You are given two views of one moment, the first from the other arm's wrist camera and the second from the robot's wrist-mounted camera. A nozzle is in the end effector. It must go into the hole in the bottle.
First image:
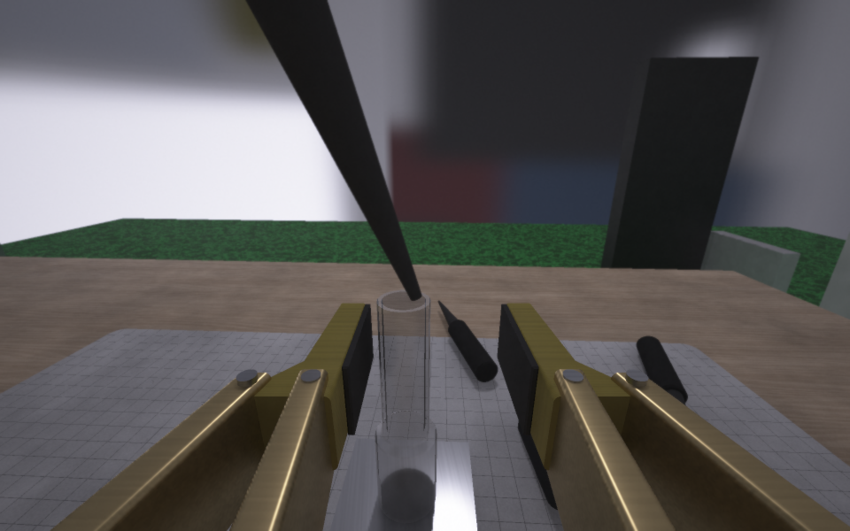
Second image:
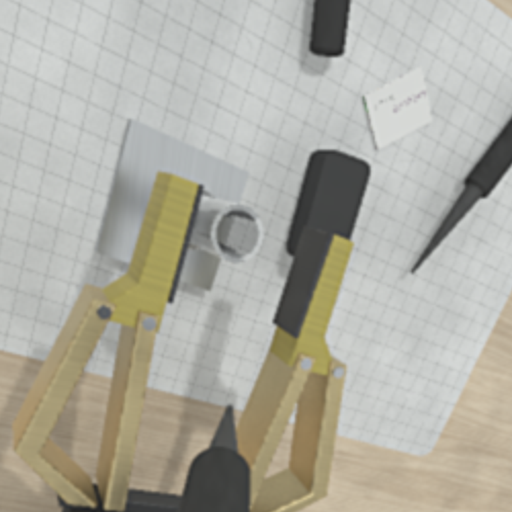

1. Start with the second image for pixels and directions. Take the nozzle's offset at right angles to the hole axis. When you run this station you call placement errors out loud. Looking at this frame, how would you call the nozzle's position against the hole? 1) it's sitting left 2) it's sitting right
1
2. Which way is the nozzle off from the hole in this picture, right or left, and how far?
Left, 11.6 mm
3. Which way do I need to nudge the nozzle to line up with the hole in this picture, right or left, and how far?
Right, 11.6 mm
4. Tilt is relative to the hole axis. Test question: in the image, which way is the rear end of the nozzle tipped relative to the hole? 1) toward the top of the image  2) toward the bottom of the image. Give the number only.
1
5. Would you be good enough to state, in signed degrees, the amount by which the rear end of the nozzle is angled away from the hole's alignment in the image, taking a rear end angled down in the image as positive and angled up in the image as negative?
-3°
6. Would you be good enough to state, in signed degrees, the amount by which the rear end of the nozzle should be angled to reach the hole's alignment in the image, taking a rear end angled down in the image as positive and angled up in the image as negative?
+3°
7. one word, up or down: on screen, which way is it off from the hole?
down
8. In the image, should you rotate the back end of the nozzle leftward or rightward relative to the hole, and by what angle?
Rightward, 21°
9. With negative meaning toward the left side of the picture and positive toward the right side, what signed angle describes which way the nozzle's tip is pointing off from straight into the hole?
+21°
